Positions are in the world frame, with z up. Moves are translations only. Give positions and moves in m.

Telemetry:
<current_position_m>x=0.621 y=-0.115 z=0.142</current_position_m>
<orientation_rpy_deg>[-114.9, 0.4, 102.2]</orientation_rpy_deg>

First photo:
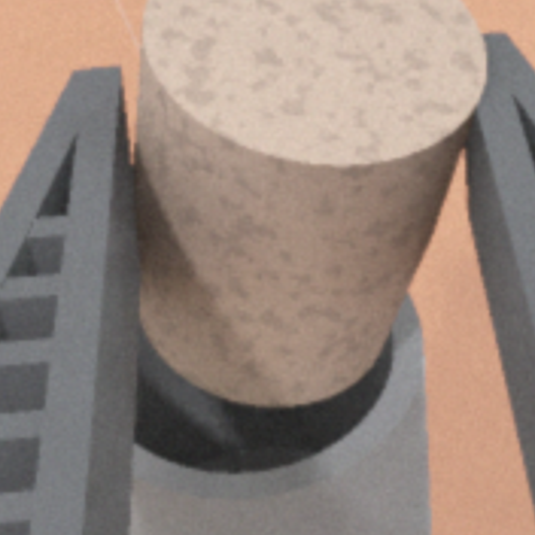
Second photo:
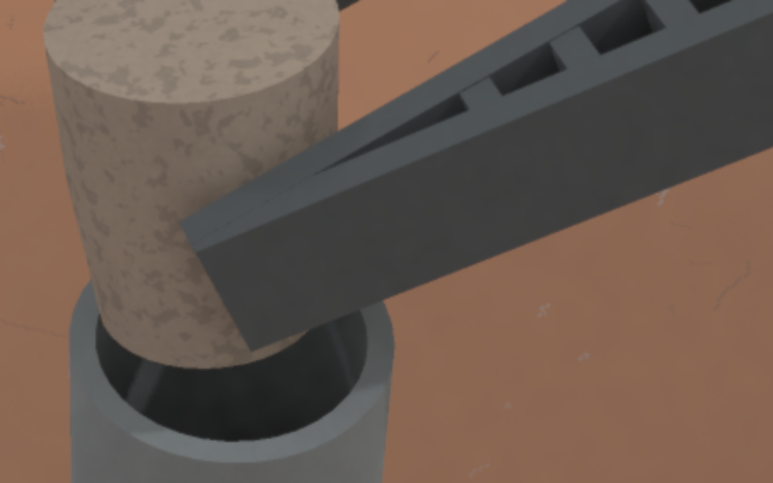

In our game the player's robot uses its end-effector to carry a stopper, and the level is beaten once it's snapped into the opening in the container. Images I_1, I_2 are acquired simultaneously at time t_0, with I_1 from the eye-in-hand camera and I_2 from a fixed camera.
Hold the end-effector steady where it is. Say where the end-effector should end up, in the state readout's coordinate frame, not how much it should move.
x=0.621 y=-0.115 z=0.142

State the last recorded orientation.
[-114.9, 0.4, 102.2]
